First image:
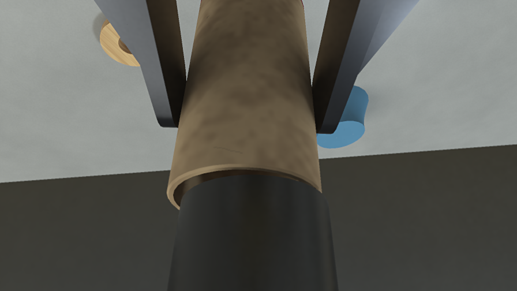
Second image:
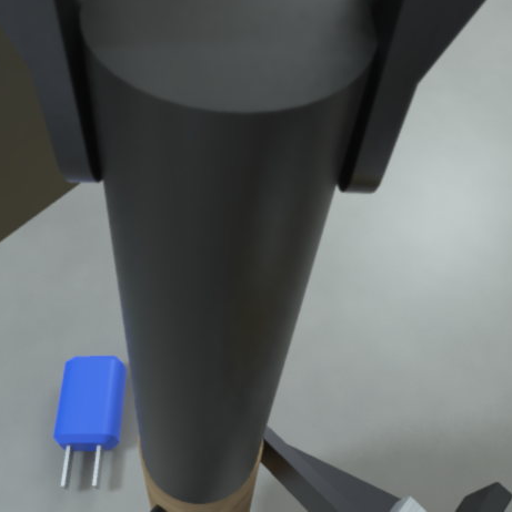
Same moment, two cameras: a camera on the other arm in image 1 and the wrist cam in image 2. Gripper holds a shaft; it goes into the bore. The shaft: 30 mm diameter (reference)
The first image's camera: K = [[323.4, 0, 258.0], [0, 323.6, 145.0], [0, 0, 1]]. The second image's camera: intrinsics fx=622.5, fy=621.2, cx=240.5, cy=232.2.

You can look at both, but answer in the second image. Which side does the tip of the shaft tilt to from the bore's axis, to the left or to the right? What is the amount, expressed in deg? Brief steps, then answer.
Tip at (200, 442)
50 mm back along its center line: (207, 351)
If it were straight, that would be at (200, 345)
The difference has a component of 6.5 px to the right
At about 5.16 px/mm, that's 6.5 / 5.16 = 1.3 mm
Its tail end leans asin(1.3 / 50) = 1° that way, so its tip points to the left
Answer: 1 deg left

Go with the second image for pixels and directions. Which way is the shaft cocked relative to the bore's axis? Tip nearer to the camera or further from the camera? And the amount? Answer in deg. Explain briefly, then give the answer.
If it were straight, the shaft would be seen about 21° from end-on
It's seen about 20° from end-on
Its tail end leans 21 - 20 = 1° nearer to the camera, so its tip points further from the camera
Answer: 1 deg further

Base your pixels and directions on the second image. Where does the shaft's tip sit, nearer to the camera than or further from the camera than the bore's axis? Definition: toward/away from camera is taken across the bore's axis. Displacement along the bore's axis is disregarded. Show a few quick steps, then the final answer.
The second image: tip at (200, 442), bore at (201, 435)
The first image: tip at (254, 209), bore at (244, 202)
Let g be the gap along the axis, d the offset away from the second image's camera, and s the offset to the right in the second image
s ≈ -0.1 mm
In the second image it looks -1.8 mm out along the axis: 0.37 g + 0.93 d = -1.8
In the first image it looks 1.5 mm out along the axis: 0.93 g + 0.27 d - 0.26 s = 1.5
Solving: g = 2.4 mm, d = -2.9 mm
Answer: nearer
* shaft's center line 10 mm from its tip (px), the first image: (253, 259)
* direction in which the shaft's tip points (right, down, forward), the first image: [0.01, -0.83, 0.56]
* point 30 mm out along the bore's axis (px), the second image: (201, 384)
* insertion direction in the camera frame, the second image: [-0.05, 0.64, 0.77]
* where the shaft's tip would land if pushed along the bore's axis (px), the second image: (200, 446)
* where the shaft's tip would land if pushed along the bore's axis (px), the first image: (254, 199)

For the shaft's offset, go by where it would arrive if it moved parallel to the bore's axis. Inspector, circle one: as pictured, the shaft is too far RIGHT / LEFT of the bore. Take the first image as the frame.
Right

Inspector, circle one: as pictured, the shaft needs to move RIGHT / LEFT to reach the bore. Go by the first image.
Left
